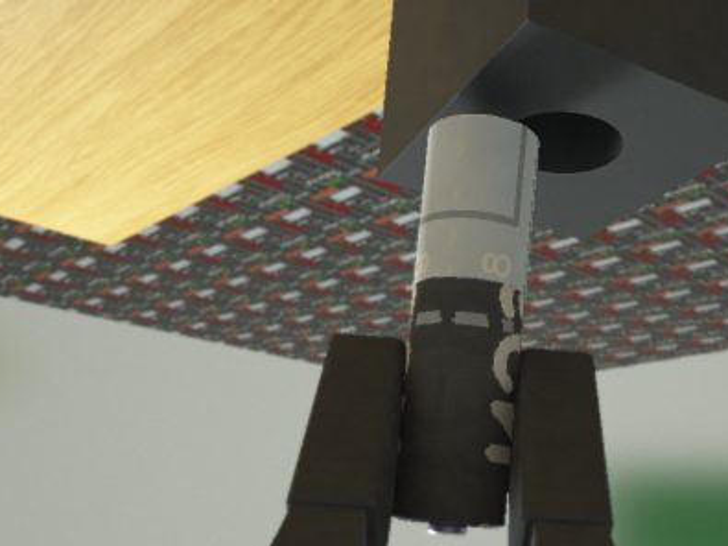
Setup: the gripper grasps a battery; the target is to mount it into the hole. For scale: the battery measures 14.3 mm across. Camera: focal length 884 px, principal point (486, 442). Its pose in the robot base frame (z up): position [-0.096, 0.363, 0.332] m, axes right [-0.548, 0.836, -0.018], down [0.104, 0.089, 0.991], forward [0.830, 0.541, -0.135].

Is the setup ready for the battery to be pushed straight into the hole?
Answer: No. Tilt the battery's rear end 6° closer to the camera, pivoting on its tip. Move the battery 10.5 mm right and 7.5 mm farther from the camera. Then slide it straight in.

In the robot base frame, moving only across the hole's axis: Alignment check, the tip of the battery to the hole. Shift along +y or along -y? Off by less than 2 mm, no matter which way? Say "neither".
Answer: +y

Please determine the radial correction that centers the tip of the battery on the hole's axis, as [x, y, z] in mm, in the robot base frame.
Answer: [0.4, 12.9, 0.8]

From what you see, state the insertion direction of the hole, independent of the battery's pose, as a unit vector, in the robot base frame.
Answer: [0.00, 0.06, -1.00]
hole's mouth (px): (562, 144)
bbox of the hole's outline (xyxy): [502, 111, 623, 173]
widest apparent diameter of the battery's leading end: 110 px
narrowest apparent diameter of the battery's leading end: 46 px
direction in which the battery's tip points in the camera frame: [0.09, -0.99, 0.07]
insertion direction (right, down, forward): [0.07, -0.98, 0.17]
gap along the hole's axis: 3.6 mm
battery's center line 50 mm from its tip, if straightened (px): (456, 523)
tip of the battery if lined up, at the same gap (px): (560, 168)
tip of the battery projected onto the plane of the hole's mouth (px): (485, 111)
